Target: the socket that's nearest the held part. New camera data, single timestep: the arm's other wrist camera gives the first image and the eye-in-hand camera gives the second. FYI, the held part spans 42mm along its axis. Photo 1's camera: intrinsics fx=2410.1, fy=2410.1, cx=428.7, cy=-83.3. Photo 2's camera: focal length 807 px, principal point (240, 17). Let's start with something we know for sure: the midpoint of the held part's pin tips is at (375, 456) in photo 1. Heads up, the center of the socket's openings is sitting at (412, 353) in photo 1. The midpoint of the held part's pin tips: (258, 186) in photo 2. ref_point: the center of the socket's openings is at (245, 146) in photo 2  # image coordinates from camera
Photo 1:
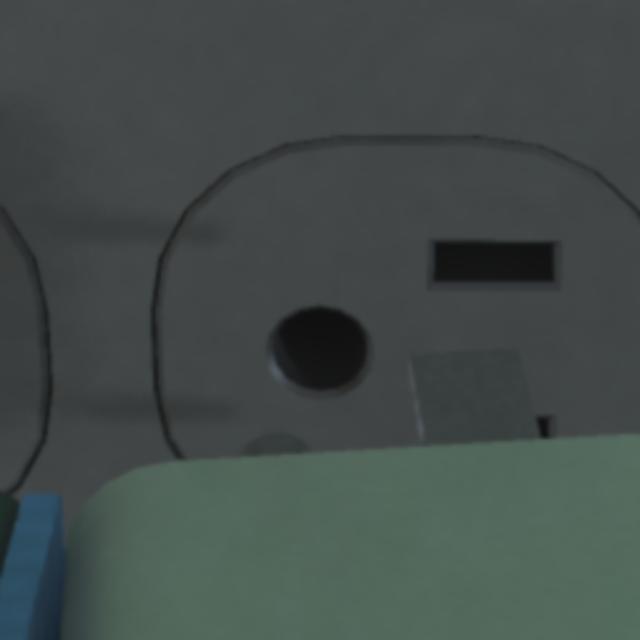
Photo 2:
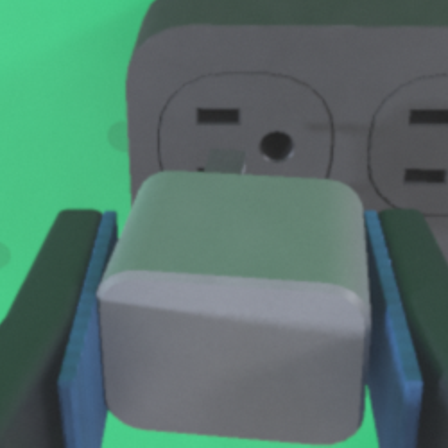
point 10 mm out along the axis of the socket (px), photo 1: (411, 441)
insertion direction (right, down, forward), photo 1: [0.00, -0.36, 0.93]
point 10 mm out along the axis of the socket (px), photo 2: (246, 175)
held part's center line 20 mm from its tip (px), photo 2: (247, 256)
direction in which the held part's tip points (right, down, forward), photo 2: [0.10, -0.33, 0.94]
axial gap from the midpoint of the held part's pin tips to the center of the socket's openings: 12.5 mm
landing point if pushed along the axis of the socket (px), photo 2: (256, 149)
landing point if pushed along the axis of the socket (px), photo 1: (379, 345)
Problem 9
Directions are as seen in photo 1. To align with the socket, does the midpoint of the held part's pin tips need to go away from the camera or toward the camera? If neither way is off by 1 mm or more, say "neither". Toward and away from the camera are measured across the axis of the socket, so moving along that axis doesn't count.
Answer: neither
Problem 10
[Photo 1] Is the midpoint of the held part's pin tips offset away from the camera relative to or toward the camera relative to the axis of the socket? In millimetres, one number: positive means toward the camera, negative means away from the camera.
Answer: 0.6
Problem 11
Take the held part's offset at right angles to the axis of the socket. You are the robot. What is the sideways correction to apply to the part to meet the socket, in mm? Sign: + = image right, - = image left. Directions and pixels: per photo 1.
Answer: +2.1 mm
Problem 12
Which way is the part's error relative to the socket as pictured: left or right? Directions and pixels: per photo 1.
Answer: Left
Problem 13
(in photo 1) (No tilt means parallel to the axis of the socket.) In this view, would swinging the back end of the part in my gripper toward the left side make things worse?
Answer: No
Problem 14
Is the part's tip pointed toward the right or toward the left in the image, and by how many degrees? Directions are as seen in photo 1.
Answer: Toward the left, 6°
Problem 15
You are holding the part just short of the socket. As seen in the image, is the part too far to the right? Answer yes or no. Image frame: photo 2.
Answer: Yes
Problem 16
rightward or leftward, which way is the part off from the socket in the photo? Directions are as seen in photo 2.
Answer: rightward
